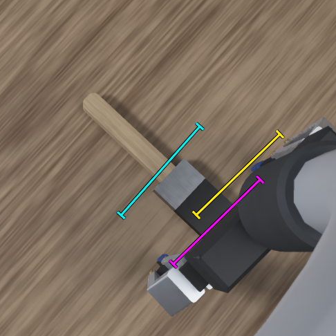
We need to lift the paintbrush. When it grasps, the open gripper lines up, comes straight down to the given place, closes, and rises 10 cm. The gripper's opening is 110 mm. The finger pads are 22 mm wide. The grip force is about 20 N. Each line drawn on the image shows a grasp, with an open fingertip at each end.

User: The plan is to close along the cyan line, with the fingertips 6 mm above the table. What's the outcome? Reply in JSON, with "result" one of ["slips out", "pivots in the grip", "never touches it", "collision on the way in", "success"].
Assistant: {"result": "success"}
